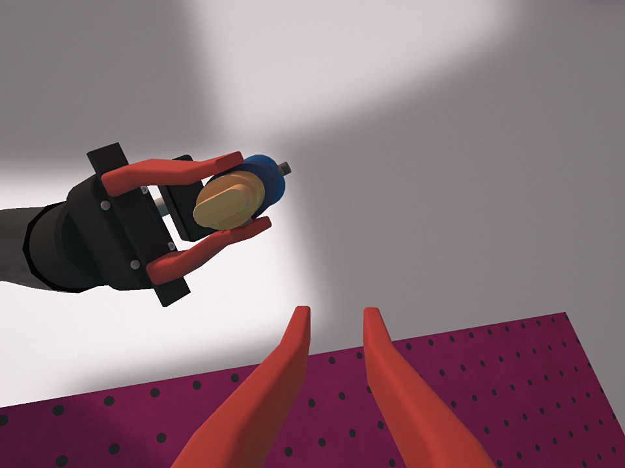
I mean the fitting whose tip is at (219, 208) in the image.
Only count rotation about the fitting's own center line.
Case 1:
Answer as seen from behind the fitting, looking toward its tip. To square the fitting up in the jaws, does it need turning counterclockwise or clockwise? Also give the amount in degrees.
Counterclockwise, 4°
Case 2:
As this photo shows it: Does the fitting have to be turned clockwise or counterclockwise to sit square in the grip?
Clockwise
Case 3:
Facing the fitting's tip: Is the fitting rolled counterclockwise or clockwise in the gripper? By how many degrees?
Counterclockwise, 4°
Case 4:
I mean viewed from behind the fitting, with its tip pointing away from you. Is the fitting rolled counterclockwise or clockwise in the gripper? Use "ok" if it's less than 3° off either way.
Clockwise
